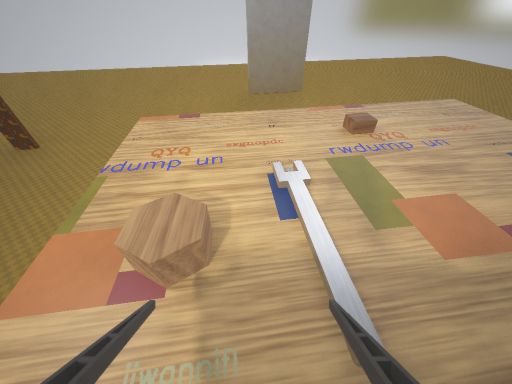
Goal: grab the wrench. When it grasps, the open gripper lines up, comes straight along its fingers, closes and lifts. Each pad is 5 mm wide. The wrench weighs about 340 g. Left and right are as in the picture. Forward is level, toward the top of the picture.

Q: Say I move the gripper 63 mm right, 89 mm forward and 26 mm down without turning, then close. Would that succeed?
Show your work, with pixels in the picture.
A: Open fingertips: (260, 218) and (363, 217)
Their height above the table: 7 mm
Way in: clear.
The fingers overlap it by 8 mm from their tips.
Width at the pads: 18 mm
Once gripped, the pads press on it about 10° from head-on.
Weight: about 340 g
Center of mass: (309, 217)
The pads can hold that.
Answer: Yes.
